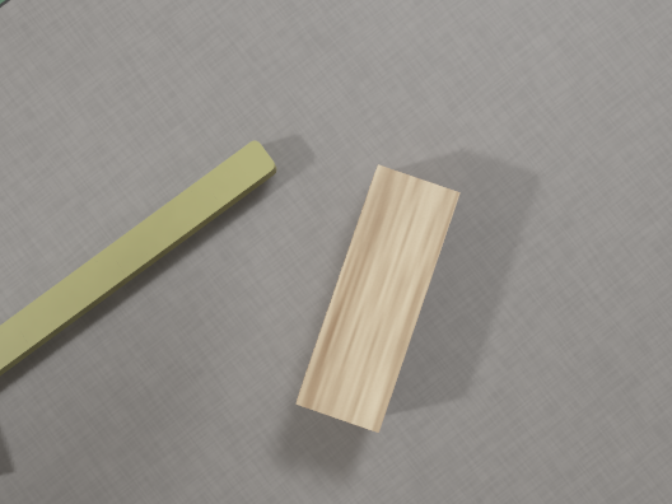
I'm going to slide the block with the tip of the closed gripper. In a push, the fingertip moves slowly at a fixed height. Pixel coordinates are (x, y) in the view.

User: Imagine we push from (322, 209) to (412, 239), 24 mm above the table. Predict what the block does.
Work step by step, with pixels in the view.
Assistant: In the view, it goes mostly right.
The center of mass is at (376, 296).
The push's line passes above the center of mass.
Pushing right, above the center of mass, turns it clockwise.
Answer: It slides, and turns clockwise by about 25° (seen from above).
